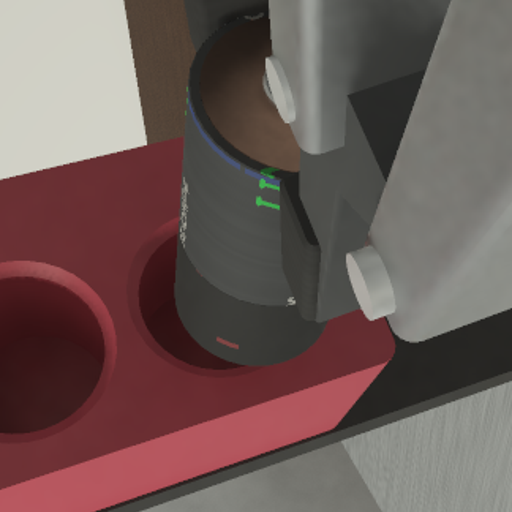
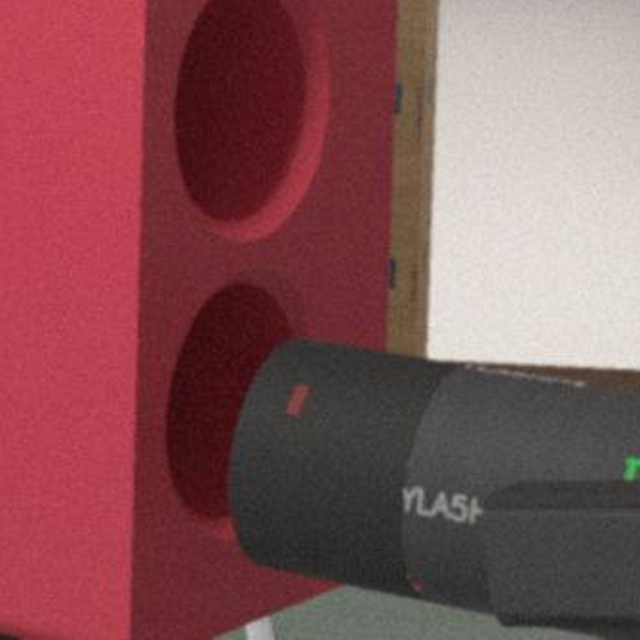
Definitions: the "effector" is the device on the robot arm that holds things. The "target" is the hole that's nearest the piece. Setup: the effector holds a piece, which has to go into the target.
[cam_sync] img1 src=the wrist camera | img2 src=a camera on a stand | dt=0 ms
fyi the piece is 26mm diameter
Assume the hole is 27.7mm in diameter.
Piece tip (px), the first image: (253, 295)
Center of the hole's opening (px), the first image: (218, 290)
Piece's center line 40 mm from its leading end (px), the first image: (288, 144)
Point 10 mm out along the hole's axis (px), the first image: (223, 267)
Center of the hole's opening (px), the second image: (246, 403)
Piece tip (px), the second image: (282, 451)
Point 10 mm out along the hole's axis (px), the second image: (318, 415)
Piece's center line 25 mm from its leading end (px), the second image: (487, 489)
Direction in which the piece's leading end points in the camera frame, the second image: [-0.89, -0.10, 0.45]
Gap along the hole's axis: 9 mm
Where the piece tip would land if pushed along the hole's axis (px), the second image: (217, 440)
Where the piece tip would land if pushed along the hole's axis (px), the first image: (248, 314)
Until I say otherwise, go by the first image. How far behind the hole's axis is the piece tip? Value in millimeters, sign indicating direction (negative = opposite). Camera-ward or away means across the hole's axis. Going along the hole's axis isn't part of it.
-3
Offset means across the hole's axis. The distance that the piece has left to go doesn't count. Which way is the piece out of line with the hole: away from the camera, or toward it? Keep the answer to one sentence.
It is out of line toward the camera.
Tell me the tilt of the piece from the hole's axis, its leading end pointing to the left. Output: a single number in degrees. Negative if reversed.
-1
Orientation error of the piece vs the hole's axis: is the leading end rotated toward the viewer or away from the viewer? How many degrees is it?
Toward, 6°
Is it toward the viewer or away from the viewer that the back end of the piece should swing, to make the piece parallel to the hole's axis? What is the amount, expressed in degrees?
Toward, 6°
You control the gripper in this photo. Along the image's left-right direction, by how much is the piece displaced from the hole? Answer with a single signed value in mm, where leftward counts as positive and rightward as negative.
-6 mm
